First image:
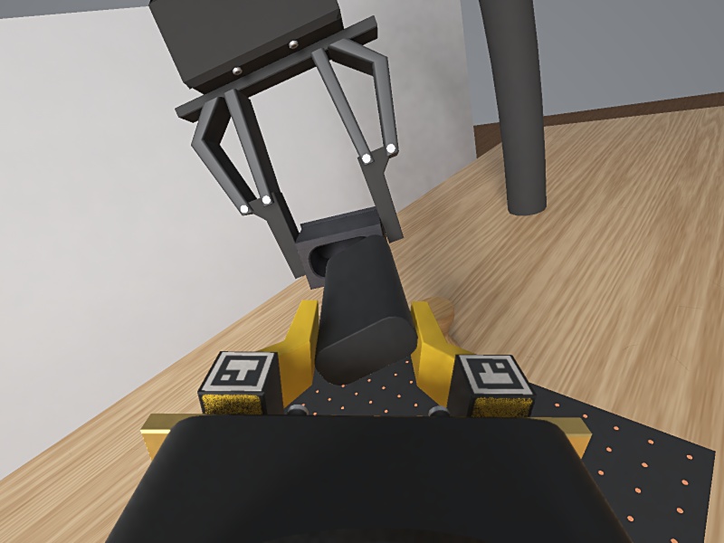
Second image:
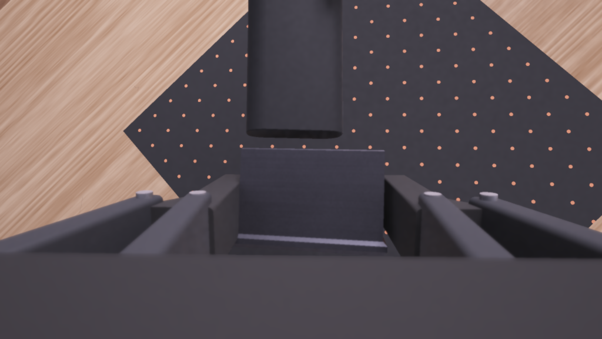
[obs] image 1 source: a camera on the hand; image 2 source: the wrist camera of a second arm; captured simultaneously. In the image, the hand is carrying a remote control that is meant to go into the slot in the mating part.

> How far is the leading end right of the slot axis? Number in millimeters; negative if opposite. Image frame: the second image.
-9

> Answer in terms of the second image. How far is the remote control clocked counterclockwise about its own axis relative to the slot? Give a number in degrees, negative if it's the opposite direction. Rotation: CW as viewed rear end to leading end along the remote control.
16

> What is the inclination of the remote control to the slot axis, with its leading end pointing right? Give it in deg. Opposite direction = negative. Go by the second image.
2

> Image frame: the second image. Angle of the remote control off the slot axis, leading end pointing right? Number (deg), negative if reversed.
2

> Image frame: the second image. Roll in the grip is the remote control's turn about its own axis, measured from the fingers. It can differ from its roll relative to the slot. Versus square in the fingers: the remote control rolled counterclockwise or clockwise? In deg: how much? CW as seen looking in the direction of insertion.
Counterclockwise, 31°

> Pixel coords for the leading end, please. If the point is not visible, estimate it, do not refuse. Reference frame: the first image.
(358,259)

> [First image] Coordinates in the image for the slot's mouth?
(343,258)

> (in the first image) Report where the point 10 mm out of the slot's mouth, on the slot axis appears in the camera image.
(343,265)

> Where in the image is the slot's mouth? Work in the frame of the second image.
(316,154)

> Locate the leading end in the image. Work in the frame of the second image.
(294,134)

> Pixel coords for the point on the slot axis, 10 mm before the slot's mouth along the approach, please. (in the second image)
(317,129)

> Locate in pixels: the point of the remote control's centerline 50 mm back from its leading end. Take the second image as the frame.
(295,14)

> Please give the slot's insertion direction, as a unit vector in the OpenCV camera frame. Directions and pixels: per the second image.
[-0.04, 1.00, -0.08]

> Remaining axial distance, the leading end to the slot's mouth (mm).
8 mm

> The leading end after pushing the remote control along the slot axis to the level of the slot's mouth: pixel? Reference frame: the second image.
(293,153)

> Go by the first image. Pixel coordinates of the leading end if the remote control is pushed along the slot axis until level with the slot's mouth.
(358,254)

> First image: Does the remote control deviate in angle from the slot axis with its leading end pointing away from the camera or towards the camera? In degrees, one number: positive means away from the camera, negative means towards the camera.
1
